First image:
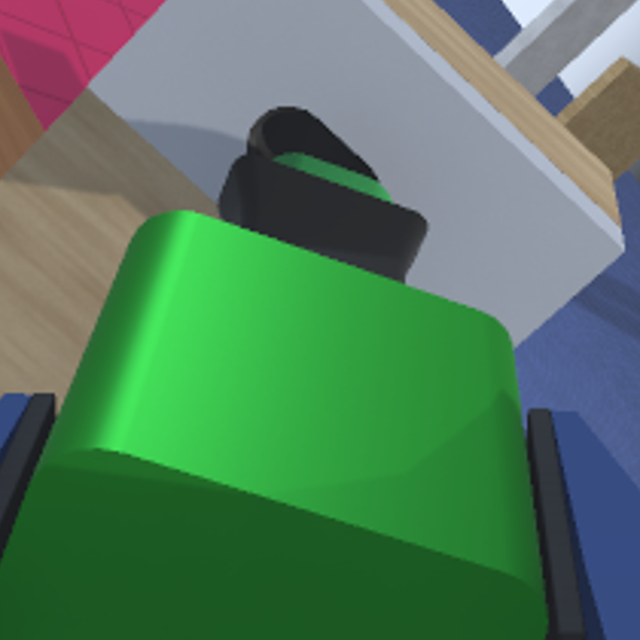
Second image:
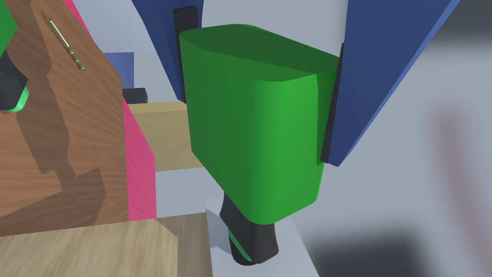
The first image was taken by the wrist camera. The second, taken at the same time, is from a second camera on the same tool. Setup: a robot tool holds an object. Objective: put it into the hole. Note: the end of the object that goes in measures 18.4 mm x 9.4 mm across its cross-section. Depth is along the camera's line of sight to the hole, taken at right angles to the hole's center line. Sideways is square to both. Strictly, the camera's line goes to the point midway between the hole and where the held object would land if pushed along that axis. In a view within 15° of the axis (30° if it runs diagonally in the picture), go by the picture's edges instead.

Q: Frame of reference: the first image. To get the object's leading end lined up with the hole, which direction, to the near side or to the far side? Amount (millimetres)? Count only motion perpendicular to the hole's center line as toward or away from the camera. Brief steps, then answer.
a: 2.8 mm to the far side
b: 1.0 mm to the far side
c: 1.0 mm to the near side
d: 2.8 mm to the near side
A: The first image: tip at (326, 194), hole at (314, 169)
The second image: tip at (247, 241), hole at (245, 243)
Let g be the gap along the axis, d the offset away from the first image's camera, and s the offset to the right in the first image
s ≈ 2.7 mm
In the first image it looks 2.4 mm out along the axis: 0.39 g + 0.92 d - 0.02 s = 2.4
In the second image it looks 0.7 mm out along the axis: 0.7 g - 0.39 d - 0.6 s = 0.7
Solving: g = 3.9 mm, d = 1.0 mm
Answer: c
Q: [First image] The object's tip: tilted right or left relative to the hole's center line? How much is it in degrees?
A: left, 6 degrees
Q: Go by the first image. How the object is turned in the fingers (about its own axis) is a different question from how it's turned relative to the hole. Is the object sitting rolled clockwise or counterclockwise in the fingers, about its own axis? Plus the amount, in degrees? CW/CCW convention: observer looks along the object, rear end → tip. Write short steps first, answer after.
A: Across its tip, its midline runs from (264, 172) to (386, 215)
Square in the fingers, that would run from (260, 192) to (391, 196)
So it's rolled about 20° clockwise
Answer: clockwise, 20 degrees
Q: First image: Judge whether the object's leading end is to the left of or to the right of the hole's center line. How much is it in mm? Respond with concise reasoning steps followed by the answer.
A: Tip at (326, 194), hole at (314, 169)
Gap along the axis ≈ 3.8 mm
Pushed straight in, it lands at (330, 183)
Its miss has a component of 20.0 px right
Scale that way ≈ 7.38 px/mm
Offset = 20.0 / 7.38 = 2.7 mm
Answer: right, 2.7 mm
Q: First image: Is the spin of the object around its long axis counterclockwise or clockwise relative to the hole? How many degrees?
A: counterclockwise, 22 degrees
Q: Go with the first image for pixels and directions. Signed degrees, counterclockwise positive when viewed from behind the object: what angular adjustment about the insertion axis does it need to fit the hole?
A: -22
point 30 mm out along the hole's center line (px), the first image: (272, 267)
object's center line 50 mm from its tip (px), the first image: (292, 443)
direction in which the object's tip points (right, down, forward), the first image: [-0.01, -0.35, 0.94]
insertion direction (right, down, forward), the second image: [0.00, 0.90, 0.44]
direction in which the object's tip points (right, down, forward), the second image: [-0.01, 0.84, 0.55]
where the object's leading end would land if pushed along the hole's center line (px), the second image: (247, 249)
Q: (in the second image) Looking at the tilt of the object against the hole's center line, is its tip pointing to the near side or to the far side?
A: far side
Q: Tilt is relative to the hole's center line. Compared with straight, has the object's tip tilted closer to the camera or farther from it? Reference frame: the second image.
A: Farther from the camera.
